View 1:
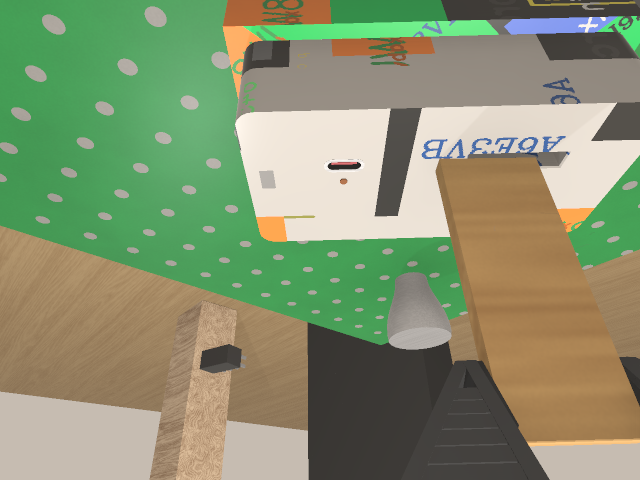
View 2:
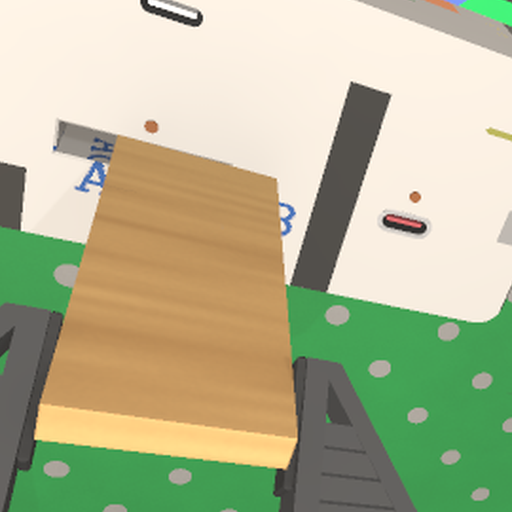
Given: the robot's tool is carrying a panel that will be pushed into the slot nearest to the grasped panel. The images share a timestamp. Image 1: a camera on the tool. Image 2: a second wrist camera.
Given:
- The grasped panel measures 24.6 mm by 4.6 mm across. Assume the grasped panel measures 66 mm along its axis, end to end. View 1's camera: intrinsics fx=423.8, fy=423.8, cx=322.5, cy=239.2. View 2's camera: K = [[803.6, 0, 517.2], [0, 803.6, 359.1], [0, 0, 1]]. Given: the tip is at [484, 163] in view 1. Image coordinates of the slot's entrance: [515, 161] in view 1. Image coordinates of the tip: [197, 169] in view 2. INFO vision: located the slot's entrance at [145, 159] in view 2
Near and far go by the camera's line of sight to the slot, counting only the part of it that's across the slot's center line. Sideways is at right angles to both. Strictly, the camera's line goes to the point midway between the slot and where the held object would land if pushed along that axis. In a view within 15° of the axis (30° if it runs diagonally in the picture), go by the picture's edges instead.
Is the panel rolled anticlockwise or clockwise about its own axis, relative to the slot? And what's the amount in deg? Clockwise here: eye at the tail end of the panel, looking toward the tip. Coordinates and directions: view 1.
clockwise, 1°

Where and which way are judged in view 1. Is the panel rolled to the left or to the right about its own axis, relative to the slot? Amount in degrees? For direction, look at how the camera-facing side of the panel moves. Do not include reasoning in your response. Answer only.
right, 1°

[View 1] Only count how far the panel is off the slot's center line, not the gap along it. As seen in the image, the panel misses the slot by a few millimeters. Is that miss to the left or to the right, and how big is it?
To the left, 7.1 mm

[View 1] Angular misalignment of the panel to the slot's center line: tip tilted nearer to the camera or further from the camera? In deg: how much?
0°
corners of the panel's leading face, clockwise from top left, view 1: [439, 158], [535, 156], [527, 169], [435, 170]
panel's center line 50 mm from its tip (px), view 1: [545, 354]
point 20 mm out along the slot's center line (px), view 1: [539, 224]
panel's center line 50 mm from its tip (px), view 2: [181, 349]
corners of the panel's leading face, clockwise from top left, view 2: [118, 133], [277, 178], [270, 201], [113, 160]
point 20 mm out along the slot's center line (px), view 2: [133, 217]
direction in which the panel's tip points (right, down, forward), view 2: [-0.26, -0.60, 0.75]
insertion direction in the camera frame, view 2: [-0.26, -0.60, 0.75]
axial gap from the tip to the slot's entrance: 0.1 mm
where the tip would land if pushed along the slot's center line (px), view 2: [197, 169]
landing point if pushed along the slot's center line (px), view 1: [484, 163]

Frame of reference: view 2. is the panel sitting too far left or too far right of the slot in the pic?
too far right
